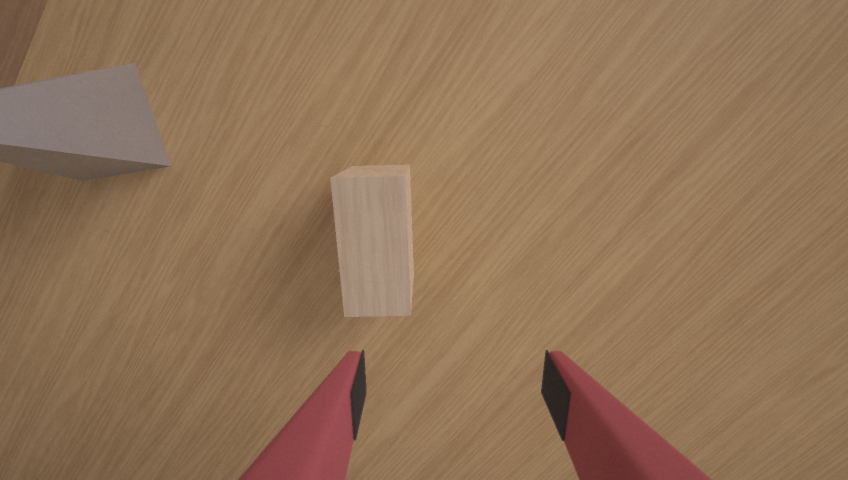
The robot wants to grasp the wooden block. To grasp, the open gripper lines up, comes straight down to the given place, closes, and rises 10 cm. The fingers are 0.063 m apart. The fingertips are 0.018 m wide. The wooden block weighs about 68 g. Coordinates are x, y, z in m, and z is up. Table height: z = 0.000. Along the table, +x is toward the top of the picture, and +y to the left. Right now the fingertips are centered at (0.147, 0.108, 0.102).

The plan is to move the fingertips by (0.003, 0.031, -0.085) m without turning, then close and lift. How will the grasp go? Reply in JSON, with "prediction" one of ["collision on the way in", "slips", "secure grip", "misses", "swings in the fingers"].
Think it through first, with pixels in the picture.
Open fingertips: (333, 273) and (443, 273)
Their height above the table: 0.017 m
Way in: clear.
The fingers overlap it by 0.033 m from their tips.
Width at the pads: 0.033 m
Once gripped, the pads press on it head-on.
Weight: about 68 g
Center of mass: (379, 235), 0.026 m horizontally from the middle of where it's gripped
The pads can hold that.
Answer: {"prediction": "secure grip"}

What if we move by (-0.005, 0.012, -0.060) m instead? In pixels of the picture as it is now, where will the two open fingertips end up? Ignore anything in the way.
(360, 305) and (482, 305)

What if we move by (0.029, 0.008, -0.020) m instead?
(348, 274) and (512, 274)
